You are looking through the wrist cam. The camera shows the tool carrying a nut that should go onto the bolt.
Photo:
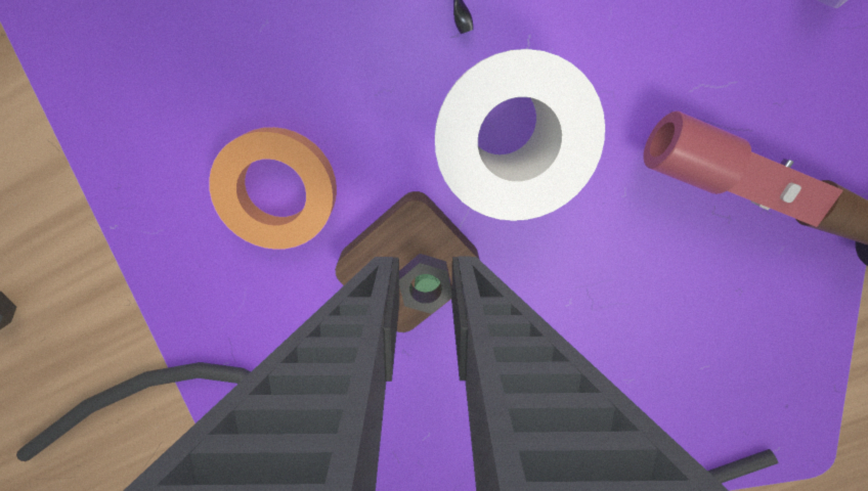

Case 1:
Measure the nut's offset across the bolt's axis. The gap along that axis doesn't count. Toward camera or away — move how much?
9.8 mm away from the camera.
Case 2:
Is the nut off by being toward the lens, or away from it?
Toward the lens, 9.8 mm.
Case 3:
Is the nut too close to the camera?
Yes.
